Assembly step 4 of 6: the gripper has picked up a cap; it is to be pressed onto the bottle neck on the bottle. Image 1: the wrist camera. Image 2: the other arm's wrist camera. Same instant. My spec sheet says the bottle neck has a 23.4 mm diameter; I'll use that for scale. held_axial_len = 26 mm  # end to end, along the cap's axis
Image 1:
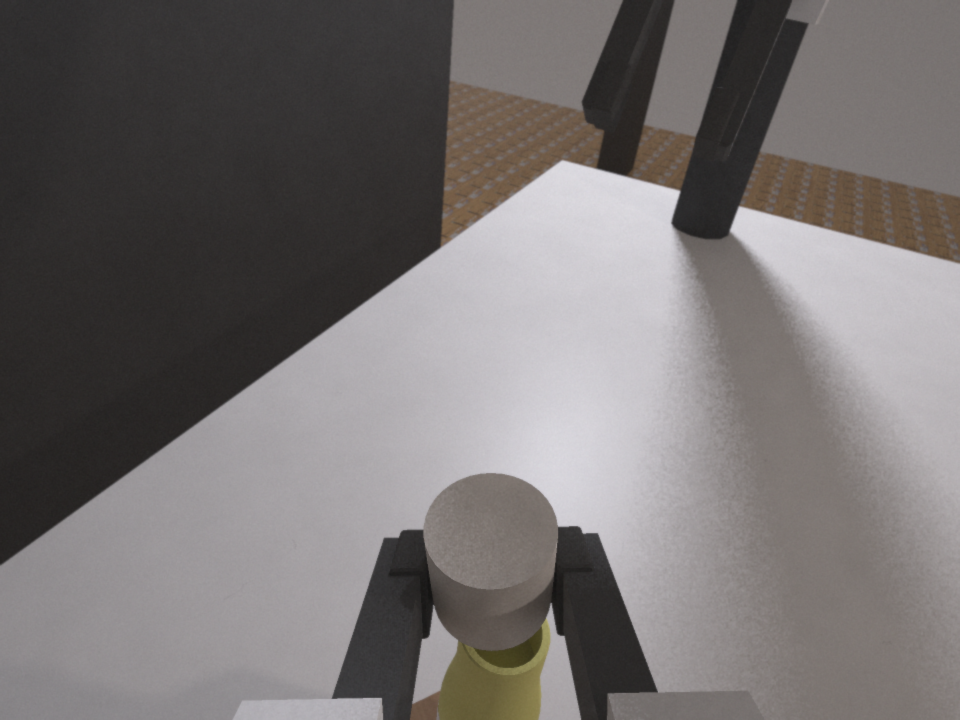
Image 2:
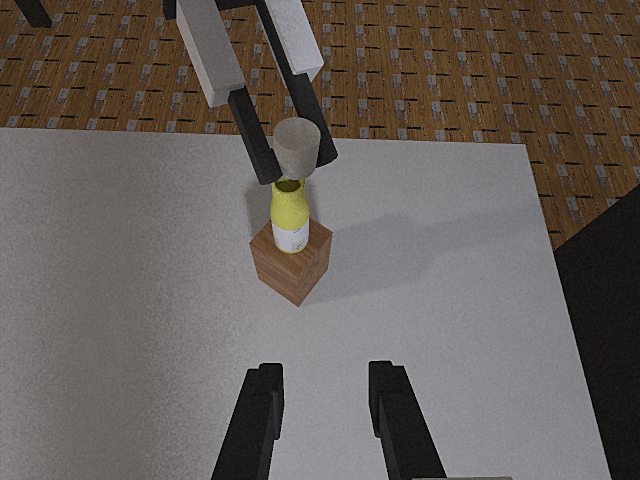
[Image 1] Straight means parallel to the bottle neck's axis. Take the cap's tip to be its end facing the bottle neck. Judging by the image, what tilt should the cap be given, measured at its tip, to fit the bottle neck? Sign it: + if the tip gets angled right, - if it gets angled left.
-6°

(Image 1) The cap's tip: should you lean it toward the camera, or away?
toward

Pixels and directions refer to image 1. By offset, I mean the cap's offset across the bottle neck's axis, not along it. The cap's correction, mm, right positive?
5.1 mm
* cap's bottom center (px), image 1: [492, 590]
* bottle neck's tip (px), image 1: [505, 629]
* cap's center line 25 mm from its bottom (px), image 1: [490, 530]
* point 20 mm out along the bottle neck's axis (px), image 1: [515, 586]
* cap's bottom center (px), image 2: [294, 163]
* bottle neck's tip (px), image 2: [288, 180]
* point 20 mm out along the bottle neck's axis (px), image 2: [287, 163]
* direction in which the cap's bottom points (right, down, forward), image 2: [-0.11, 0.52, 0.85]
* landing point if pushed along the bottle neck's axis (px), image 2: [295, 178]
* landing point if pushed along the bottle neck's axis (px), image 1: [485, 627]
